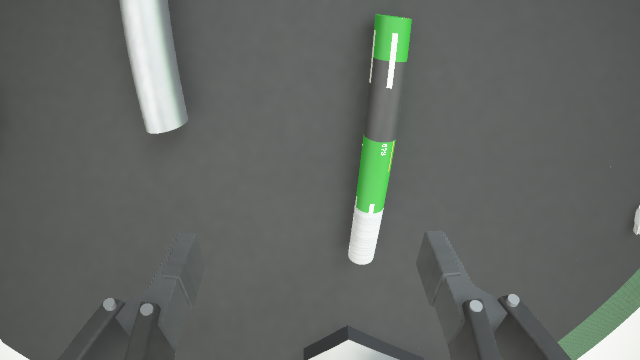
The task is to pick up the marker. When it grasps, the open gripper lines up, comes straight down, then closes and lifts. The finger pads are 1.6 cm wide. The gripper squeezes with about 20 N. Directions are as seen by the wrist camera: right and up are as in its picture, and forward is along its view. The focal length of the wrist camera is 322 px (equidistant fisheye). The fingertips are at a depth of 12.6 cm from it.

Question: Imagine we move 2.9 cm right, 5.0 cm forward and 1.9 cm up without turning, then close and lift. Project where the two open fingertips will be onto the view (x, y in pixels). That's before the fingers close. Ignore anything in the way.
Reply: (284, 198) and (442, 196)

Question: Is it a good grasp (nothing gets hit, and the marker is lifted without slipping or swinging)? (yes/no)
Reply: yes

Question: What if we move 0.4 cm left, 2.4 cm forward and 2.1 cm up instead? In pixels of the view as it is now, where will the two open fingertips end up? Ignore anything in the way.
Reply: (209, 196) and (396, 195)

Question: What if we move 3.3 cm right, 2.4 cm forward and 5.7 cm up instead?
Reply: (287, 120) and (466, 124)

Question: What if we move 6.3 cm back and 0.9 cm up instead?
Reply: (109, 265) and (499, 263)

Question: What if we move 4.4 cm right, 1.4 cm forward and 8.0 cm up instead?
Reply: (310, 65) and (490, 76)

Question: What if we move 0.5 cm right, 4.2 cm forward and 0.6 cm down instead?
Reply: (239, 244) and (405, 242)

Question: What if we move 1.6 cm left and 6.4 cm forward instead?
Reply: (213, 227) and (361, 227)
